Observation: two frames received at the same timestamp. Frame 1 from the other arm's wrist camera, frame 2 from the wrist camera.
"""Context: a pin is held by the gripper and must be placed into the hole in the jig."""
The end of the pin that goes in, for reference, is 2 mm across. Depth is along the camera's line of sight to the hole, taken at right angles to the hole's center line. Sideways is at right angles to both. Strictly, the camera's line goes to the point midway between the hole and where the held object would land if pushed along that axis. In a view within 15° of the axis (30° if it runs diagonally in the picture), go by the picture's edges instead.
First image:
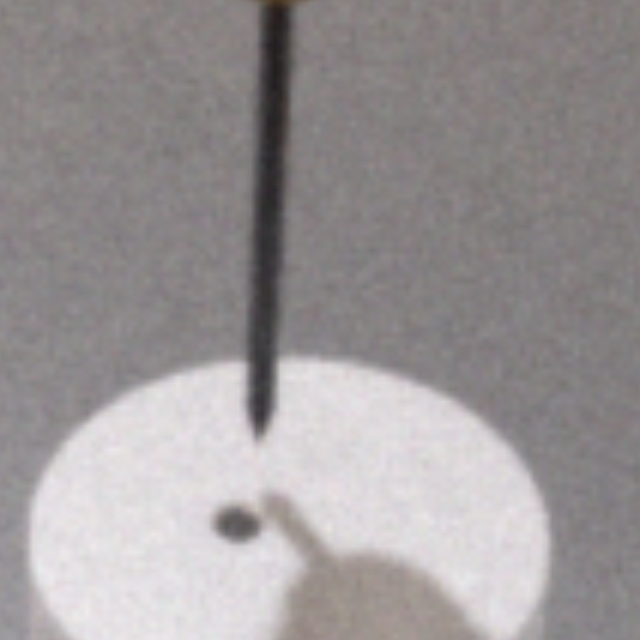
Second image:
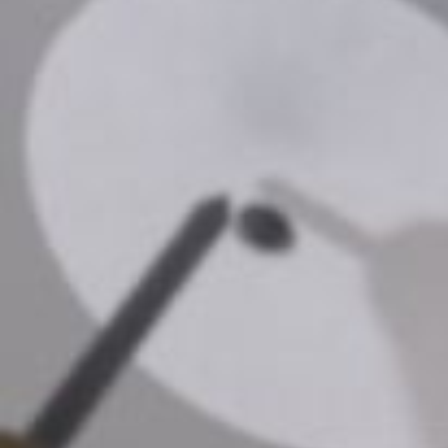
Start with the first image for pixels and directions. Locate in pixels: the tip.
[258, 444]
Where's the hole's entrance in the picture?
[238, 521]
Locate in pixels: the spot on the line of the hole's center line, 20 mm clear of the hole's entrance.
[243, 287]
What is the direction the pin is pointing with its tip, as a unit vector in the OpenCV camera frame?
[0.04, 0.72, 0.69]
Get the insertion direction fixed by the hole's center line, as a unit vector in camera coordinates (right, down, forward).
[0.05, 0.70, 0.72]
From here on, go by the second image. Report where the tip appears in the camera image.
[227, 195]
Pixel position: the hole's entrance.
[264, 232]
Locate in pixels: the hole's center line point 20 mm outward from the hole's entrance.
[169, 389]
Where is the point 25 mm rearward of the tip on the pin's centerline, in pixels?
[86, 384]
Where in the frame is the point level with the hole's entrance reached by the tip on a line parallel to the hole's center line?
[242, 171]
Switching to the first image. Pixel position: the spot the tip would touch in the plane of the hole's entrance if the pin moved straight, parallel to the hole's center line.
[257, 481]
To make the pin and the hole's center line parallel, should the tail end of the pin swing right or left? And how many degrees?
left, 1 degree
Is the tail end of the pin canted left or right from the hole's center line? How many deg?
right, 1 degree
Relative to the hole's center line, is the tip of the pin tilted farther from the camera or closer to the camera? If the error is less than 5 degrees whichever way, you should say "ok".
ok
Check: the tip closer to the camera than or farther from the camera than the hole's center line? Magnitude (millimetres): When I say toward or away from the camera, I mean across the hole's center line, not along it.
farther, 3.7 mm
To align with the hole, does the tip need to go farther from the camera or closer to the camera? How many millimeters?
closer, 3.7 mm
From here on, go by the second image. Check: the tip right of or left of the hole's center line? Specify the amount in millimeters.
left, 2.7 mm
